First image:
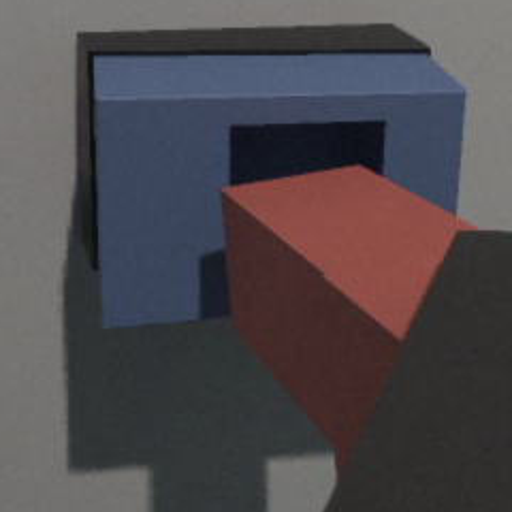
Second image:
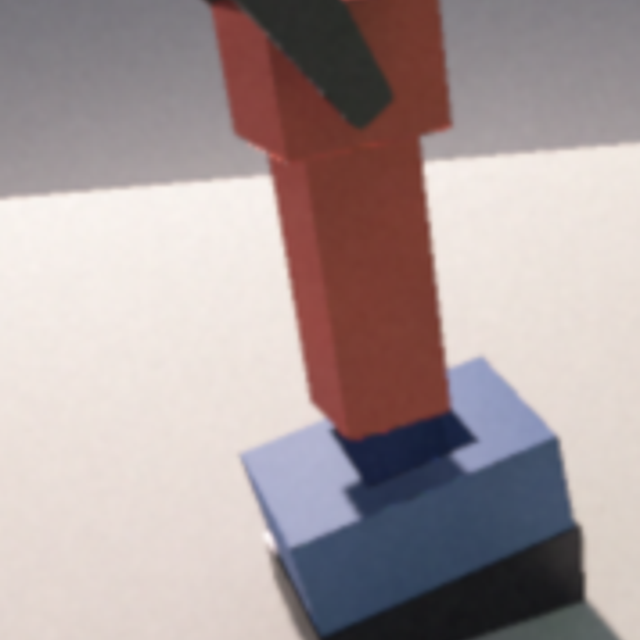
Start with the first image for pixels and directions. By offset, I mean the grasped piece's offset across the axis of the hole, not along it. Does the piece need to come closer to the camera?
Yes.
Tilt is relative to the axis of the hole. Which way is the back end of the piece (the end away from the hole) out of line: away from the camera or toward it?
Toward it
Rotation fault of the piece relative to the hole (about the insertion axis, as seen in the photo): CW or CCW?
CCW
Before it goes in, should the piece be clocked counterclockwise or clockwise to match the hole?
clockwise
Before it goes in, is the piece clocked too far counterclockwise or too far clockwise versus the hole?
counterclockwise
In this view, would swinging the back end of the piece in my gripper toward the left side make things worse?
No
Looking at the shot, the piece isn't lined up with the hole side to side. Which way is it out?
Left
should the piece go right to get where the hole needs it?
yes
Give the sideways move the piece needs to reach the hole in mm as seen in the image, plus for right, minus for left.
+6.2 mm
